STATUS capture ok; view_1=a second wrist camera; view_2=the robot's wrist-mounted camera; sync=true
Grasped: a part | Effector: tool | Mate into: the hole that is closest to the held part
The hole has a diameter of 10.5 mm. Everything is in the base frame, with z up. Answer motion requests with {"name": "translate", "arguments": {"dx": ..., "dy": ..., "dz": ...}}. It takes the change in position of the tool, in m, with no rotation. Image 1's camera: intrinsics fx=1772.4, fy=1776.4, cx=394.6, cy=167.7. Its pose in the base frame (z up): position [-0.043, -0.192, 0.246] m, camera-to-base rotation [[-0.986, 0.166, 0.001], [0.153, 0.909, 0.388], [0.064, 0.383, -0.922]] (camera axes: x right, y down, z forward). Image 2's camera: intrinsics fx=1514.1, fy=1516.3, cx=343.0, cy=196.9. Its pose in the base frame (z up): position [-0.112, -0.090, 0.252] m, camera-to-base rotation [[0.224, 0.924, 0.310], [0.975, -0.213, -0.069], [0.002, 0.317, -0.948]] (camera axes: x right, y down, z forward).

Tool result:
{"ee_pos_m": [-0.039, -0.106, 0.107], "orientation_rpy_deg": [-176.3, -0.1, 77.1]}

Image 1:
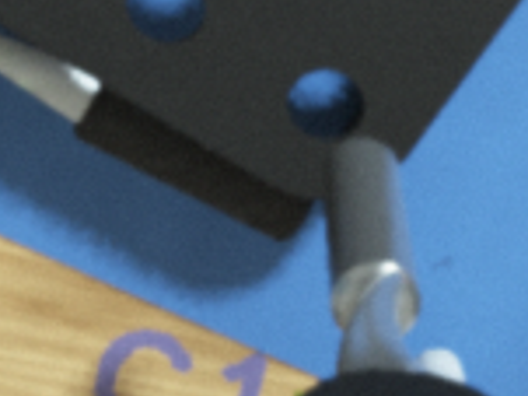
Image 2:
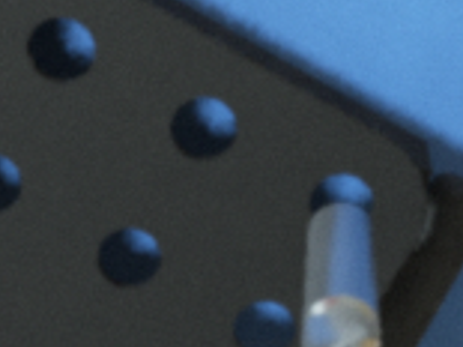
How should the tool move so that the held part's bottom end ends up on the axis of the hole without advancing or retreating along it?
{"name": "translate", "arguments": {"dx": 0.004, "dy": -0.001, "dz": 0.000}}

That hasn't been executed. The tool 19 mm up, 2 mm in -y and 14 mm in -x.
{"name": "translate", "arguments": {"dx": -0.014, "dy": -0.002, "dz": 0.019}}
